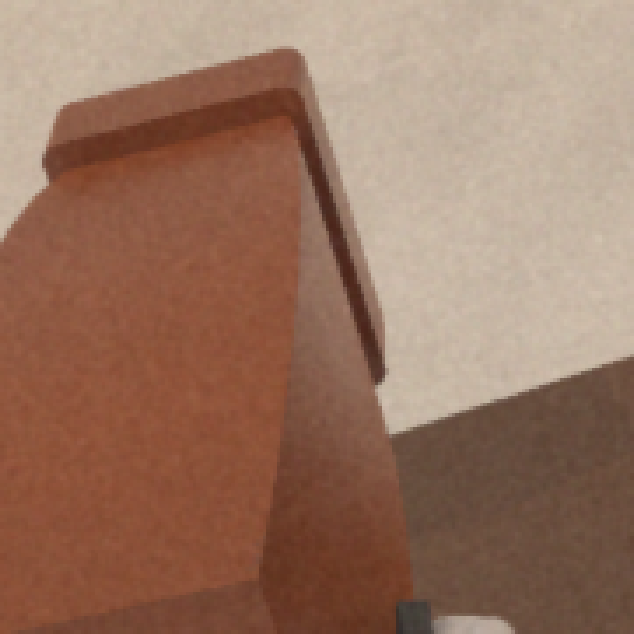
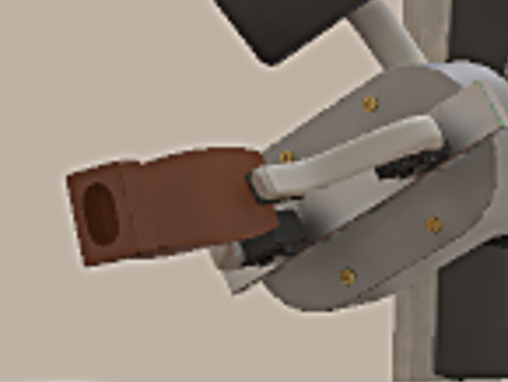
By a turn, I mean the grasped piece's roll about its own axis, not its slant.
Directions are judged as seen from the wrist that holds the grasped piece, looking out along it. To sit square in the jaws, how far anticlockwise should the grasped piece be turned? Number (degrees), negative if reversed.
-17

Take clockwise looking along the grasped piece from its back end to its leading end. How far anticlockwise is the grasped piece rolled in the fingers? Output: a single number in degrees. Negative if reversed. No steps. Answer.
17
